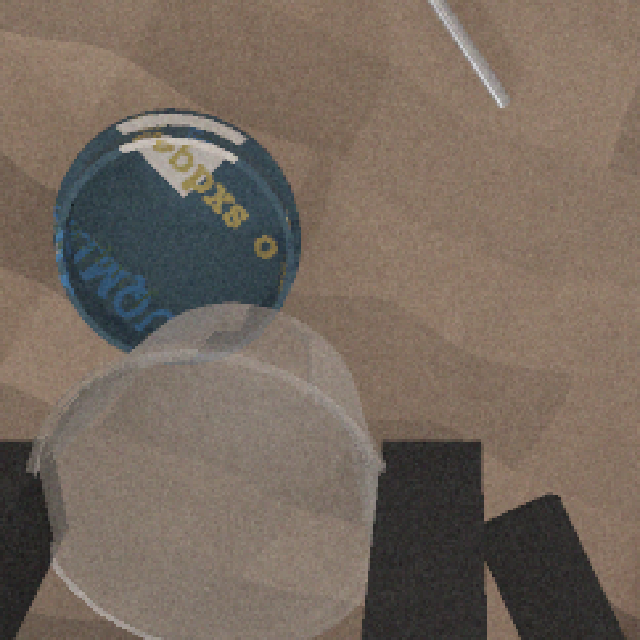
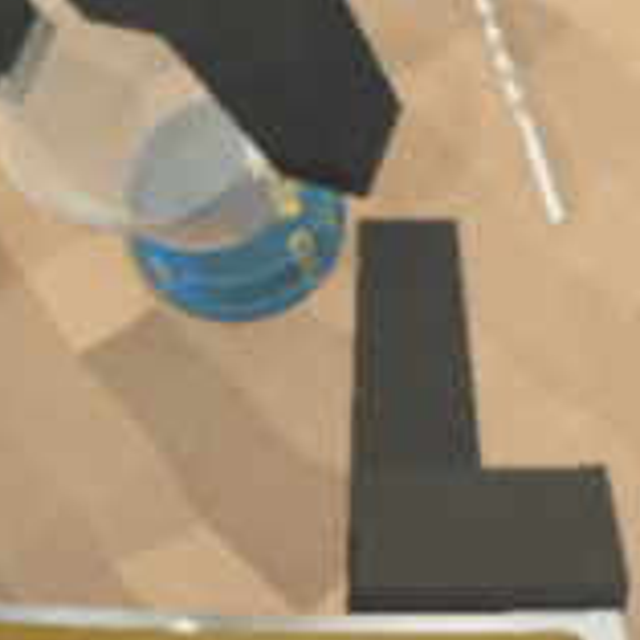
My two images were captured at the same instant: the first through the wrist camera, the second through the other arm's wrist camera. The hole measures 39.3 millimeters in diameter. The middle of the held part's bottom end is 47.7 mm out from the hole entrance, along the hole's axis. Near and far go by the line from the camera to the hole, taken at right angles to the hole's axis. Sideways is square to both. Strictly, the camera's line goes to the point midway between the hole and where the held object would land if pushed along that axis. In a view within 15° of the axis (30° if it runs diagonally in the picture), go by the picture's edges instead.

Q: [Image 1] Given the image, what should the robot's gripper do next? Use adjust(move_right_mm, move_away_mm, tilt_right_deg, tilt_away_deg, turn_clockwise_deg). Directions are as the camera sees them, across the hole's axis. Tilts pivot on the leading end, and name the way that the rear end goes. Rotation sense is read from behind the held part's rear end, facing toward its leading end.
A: adjust(-12.2, -10.0, 8, -8, 0)

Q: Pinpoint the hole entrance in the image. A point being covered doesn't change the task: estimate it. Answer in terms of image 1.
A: (176, 255)

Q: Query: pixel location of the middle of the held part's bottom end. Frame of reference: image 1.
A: (243, 410)

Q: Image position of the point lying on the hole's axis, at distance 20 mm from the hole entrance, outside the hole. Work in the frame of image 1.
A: (171, 287)

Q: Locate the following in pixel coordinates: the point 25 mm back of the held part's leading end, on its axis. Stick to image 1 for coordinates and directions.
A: (215, 501)

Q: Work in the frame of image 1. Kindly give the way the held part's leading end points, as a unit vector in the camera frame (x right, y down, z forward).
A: [0.00, -0.53, 0.85]

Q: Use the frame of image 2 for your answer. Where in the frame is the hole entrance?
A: (225, 185)

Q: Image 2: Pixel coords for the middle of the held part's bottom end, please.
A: (211, 145)

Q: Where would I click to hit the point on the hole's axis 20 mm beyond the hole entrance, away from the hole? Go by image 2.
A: (209, 141)

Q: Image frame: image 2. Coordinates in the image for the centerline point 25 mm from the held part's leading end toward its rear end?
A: (149, 77)

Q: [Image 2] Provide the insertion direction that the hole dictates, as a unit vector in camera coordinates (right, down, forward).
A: [0.04, 0.36, 0.93]

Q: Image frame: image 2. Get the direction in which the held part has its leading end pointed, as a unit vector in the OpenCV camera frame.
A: [0.23, 0.31, 0.92]

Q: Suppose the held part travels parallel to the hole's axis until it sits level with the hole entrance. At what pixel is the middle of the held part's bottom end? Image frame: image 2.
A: (251, 254)

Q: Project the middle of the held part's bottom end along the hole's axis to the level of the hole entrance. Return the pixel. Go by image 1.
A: (241, 314)
